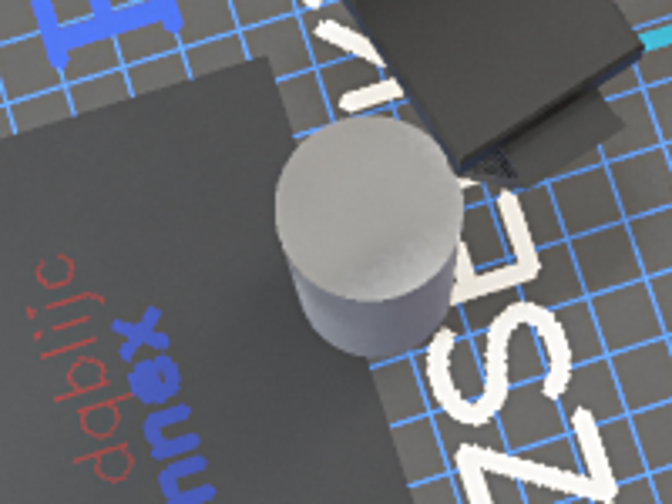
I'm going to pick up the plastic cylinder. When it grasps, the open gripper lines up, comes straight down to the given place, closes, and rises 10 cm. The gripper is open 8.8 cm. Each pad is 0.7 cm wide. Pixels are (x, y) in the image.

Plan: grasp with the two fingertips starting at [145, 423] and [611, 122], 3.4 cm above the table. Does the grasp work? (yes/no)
yes
